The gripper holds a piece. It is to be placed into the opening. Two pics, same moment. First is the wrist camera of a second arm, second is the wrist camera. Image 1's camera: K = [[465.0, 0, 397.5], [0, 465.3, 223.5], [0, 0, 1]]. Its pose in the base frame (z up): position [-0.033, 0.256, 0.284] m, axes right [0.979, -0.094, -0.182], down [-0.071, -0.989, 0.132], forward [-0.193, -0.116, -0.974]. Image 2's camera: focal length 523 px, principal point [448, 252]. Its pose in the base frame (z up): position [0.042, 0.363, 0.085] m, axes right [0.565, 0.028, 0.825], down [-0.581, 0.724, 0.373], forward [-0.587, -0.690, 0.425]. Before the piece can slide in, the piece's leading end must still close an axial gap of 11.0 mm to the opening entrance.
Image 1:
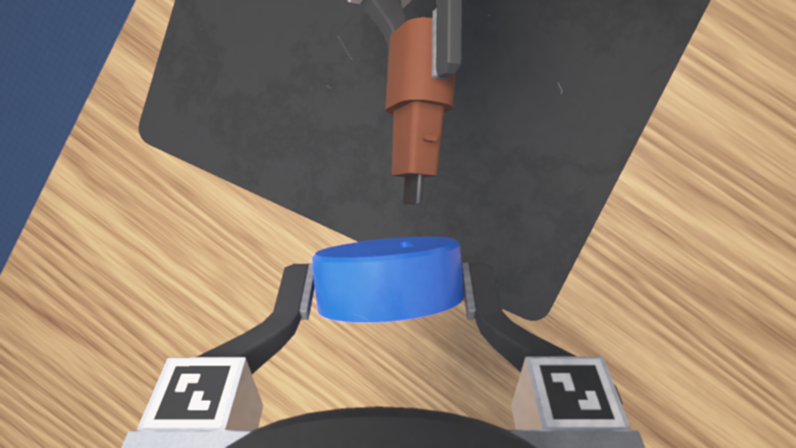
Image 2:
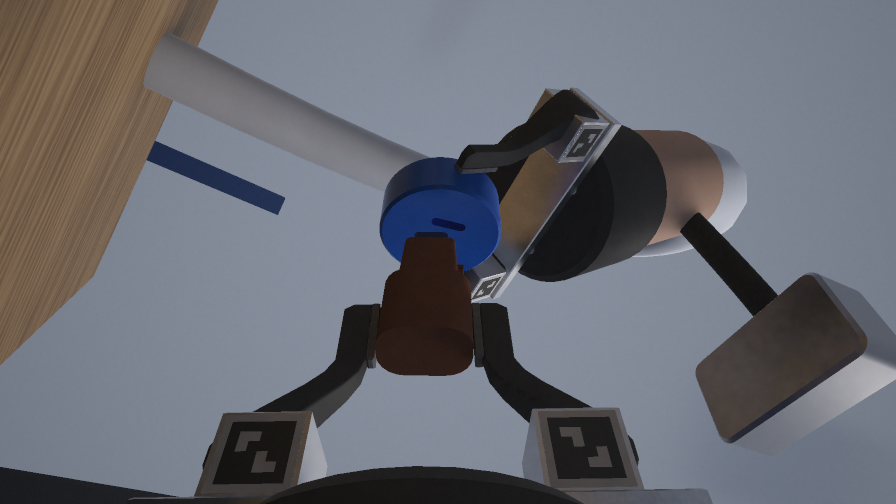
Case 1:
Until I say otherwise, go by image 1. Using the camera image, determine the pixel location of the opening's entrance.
[405, 244]

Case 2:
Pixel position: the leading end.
[411, 204]

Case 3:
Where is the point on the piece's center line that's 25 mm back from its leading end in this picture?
[417, 120]

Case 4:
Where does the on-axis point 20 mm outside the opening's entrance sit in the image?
[399, 173]

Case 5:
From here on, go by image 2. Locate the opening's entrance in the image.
[448, 224]

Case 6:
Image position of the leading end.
[431, 234]

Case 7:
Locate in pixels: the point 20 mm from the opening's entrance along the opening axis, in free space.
[447, 267]

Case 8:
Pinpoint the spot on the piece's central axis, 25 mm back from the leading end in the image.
[428, 284]

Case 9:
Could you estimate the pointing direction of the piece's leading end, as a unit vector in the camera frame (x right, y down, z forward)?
[0.01, -0.58, 0.81]

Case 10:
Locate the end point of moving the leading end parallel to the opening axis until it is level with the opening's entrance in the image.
[432, 211]

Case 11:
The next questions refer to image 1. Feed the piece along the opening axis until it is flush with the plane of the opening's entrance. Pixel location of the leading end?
[415, 240]

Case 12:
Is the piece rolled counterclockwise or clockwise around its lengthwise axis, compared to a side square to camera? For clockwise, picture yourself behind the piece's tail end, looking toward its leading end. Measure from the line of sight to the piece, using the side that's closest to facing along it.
Counterclockwise

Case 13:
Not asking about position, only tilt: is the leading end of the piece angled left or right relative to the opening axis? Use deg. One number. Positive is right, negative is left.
-9

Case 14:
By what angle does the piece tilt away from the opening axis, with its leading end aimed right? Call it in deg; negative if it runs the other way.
-9

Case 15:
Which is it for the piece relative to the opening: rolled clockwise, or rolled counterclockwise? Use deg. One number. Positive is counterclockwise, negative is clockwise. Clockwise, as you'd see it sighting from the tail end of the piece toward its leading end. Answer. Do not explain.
17

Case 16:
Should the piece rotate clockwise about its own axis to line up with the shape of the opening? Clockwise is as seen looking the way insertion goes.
Yes

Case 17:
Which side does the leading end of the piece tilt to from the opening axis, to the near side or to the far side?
Near side

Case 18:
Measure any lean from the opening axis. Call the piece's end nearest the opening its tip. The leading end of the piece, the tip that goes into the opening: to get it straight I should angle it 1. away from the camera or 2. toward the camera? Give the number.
1

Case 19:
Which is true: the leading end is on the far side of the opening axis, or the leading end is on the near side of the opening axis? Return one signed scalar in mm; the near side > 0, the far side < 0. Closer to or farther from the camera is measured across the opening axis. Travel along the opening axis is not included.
-7.2

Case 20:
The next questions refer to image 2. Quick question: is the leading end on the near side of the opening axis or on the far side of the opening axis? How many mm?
5.5 mm to the near side

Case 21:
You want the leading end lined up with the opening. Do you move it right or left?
Right

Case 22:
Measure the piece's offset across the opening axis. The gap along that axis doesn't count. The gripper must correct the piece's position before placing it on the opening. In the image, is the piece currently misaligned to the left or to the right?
To the left

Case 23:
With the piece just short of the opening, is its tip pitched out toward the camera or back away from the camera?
Back away from the camera

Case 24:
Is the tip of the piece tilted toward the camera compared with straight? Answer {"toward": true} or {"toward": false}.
{"toward": false}
